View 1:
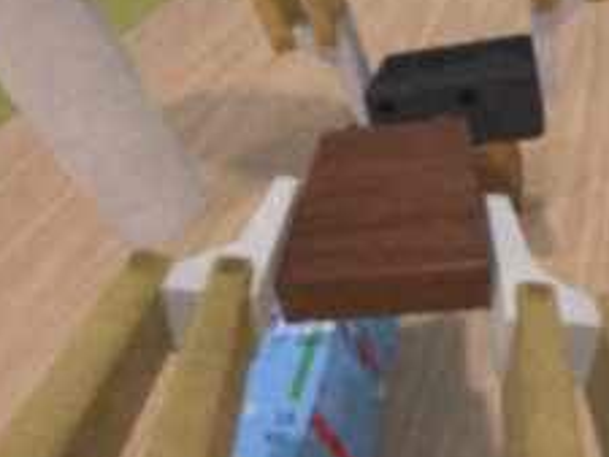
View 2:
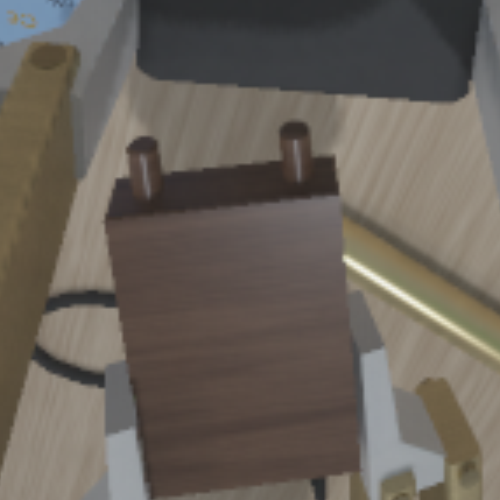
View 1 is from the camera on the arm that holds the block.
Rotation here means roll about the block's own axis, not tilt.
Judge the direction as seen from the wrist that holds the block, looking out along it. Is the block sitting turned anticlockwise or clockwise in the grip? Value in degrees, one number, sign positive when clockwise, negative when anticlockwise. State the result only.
-12
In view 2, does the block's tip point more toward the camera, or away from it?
Toward
